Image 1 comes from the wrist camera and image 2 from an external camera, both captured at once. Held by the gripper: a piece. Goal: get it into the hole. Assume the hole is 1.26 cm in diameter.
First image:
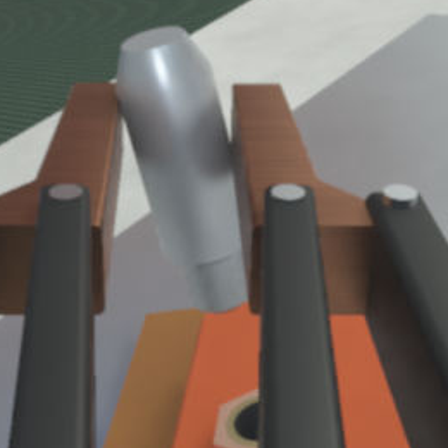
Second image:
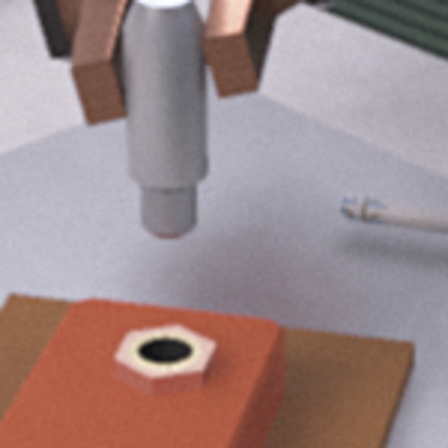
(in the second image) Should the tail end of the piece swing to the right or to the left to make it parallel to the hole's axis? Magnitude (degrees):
0°
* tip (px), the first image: [224, 301]
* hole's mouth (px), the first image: [263, 420]
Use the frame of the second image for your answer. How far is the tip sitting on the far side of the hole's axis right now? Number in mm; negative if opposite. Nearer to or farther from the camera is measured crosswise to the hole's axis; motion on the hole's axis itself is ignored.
0.0
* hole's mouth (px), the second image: [165, 351]
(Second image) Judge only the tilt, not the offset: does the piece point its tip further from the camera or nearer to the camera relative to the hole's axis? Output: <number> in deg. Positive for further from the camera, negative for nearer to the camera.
0
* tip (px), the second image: [168, 229]
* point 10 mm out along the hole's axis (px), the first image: [253, 381]
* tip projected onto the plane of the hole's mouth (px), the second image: [171, 351]
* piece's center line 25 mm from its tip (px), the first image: [193, 188]
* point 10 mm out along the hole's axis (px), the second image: [164, 311]
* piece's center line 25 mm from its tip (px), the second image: [166, 124]
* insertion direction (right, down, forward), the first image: [0.24, 0.89, 0.38]
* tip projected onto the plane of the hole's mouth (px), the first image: [257, 421]
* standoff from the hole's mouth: 29.9 mm
